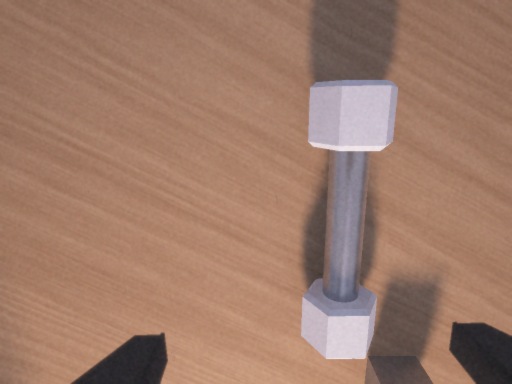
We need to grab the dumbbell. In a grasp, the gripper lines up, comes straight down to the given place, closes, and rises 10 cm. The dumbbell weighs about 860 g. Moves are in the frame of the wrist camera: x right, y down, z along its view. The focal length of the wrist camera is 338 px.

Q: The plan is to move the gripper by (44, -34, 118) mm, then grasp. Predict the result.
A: It slips out of the fingers as they lift.

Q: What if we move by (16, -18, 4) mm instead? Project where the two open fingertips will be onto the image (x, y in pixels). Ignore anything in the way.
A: (231, 274) and (503, 264)

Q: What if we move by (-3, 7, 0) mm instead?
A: (153, 374) and (437, 364)
